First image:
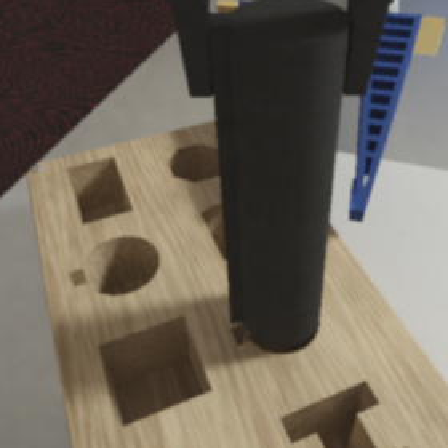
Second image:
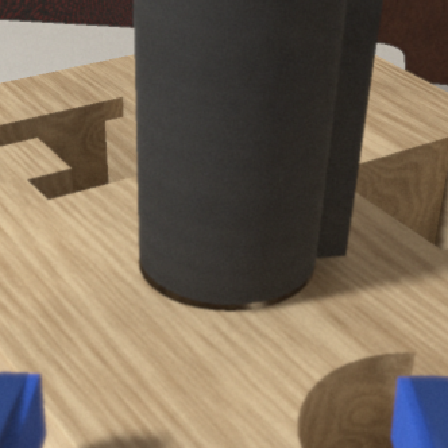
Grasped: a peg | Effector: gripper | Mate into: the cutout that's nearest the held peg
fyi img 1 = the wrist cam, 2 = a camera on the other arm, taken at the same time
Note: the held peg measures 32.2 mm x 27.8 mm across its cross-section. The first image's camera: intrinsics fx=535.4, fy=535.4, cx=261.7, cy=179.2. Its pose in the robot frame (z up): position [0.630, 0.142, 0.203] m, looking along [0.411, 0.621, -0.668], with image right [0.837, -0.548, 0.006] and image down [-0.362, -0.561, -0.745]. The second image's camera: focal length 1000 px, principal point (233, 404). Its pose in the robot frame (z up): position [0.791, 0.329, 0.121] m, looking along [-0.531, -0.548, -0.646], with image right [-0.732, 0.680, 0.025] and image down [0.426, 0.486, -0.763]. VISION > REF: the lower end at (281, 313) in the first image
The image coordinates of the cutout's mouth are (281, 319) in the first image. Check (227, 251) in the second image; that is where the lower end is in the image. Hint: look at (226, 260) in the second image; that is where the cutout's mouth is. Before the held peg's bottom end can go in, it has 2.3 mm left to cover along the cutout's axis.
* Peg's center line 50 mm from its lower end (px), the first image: (284, 212)
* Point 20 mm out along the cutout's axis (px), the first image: (283, 285)
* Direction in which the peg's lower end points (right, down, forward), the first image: [0.01, 0.77, 0.64]
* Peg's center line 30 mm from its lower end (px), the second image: (236, 66)
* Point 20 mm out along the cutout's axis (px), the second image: (229, 143)
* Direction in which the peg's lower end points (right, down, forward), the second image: [-0.05, 0.74, 0.67]
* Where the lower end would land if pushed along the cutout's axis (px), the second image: (227, 264)
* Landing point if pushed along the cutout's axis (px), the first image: (281, 316)
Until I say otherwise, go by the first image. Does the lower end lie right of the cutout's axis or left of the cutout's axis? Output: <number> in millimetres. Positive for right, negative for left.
0.0
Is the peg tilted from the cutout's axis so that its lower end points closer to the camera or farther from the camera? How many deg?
Closer, 2°
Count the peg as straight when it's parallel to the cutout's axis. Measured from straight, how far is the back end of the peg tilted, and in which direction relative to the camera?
2°, away from the camera
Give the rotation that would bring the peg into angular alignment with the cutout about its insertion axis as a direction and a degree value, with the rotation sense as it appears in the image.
anticlockwise 22 deg
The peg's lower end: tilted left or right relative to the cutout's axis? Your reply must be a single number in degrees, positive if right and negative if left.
1
